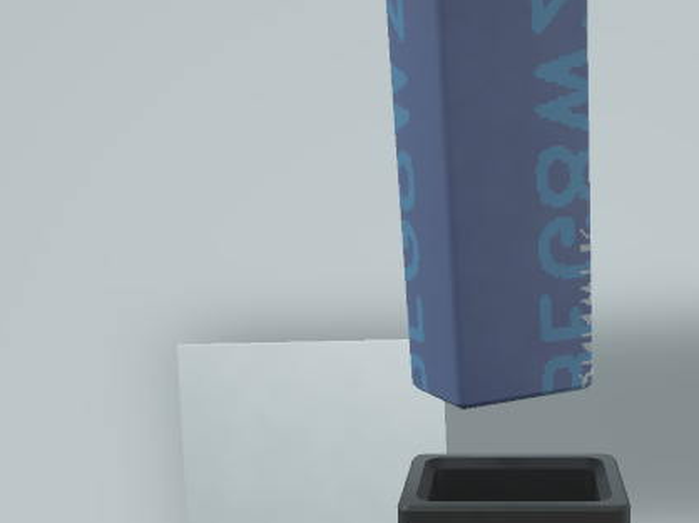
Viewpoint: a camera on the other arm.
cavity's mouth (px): [514, 477]
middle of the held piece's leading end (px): [501, 388]
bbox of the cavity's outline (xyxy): [425, 459, 602, 498]
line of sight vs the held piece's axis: 77 deg
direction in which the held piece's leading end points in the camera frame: [0.04, 0.95, 0.32]
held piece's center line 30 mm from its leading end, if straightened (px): [500, 95]
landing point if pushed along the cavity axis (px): [501, 447]
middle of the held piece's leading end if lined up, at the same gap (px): [514, 413]
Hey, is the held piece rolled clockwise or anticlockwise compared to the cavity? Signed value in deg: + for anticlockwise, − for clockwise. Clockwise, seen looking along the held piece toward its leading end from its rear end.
29
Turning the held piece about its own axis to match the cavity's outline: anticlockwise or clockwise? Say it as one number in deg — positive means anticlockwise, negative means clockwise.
-29
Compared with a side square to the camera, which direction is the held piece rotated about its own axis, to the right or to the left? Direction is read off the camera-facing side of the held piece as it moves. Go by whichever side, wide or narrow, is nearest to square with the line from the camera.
right
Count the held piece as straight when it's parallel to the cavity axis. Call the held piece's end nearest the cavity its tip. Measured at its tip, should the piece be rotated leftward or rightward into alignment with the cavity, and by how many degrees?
Leftward, 2°
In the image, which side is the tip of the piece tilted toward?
Right
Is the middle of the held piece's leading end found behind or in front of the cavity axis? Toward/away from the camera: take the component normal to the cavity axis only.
behind
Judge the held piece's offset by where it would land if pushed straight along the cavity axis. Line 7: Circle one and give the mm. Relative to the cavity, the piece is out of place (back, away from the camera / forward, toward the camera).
Back, away from the camera, 11 mm
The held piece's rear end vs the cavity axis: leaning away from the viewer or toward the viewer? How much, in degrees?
toward, 1 deg
